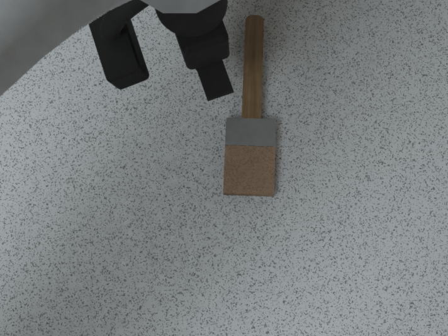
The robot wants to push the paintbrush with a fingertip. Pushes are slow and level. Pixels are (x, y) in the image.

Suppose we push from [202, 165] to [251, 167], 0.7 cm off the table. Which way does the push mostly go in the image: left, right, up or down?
right

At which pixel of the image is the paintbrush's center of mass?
[251, 121]

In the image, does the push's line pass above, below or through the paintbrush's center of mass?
Below it

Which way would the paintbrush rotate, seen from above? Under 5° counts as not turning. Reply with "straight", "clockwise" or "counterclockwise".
counterclockwise
